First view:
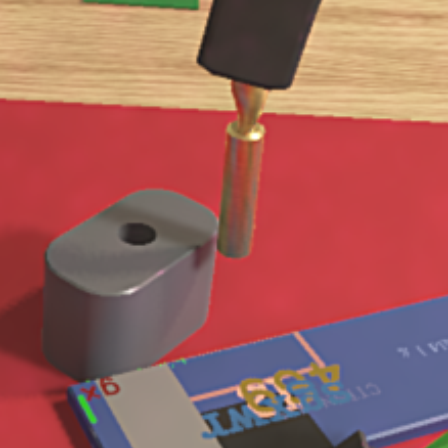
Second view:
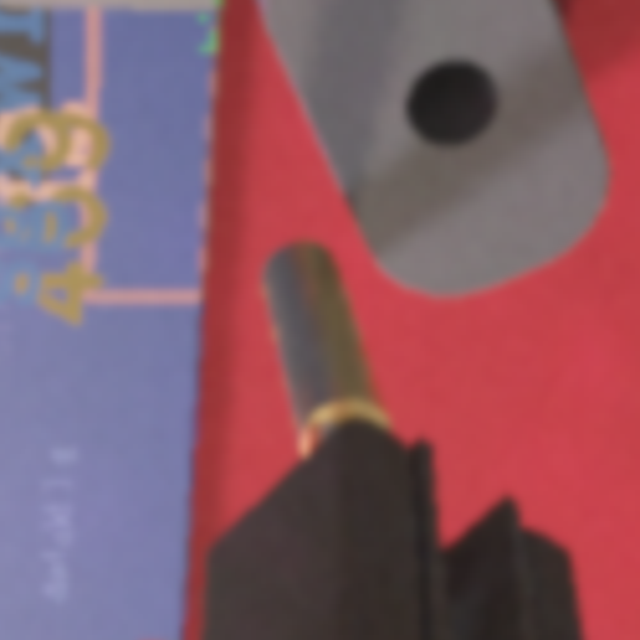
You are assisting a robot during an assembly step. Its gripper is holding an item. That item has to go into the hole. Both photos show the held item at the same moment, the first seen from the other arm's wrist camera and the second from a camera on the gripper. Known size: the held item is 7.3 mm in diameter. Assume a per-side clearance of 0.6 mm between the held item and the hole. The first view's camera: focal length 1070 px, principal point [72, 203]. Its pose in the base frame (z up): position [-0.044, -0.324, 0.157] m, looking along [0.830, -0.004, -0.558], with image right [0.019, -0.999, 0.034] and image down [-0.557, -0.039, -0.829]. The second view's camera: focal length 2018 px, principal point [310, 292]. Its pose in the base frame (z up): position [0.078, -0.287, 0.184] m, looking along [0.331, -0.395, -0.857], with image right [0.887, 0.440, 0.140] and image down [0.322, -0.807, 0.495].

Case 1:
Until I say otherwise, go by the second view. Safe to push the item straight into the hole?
Not yet. Tilt the item's rear end 3.3° further from the camera, pivoting on its leading end. Shift the item 18 mm to the right and 11 mm nearer to the camera. Then push it straight in.
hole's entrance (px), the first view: [136, 233]
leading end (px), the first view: [233, 250]
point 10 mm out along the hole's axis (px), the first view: [140, 194]
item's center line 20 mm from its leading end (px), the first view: [241, 171]
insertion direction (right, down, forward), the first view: [-0.03, 0.83, 0.56]
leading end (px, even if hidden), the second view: [300, 273]
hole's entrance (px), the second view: [452, 103]
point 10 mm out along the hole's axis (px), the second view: [475, 153]
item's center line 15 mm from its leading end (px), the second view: [322, 351]
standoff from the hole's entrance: 0 mm
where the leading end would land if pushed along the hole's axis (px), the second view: [300, 271]
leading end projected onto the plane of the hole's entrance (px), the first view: [233, 251]
